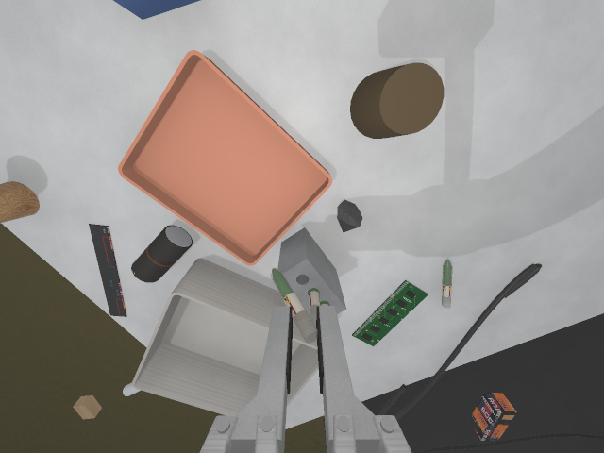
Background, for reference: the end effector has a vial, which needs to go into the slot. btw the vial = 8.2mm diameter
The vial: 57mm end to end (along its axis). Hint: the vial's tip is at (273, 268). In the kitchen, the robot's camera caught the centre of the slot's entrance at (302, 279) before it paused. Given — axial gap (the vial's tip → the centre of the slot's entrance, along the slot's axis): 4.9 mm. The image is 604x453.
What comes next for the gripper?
Tilt the vial's tail end 26 deg to the left and 8 deg nearer to the camera, pivoting on its tip. Shift the vial 21.1 mm to the right and 11.3 mm further from the camera. Then guide it straight in.
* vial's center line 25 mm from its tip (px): (287, 294)
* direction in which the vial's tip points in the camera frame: [-0.44, -0.49, 0.75]
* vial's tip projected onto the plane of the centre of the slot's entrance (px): (273, 264)
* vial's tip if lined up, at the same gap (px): (302, 283)
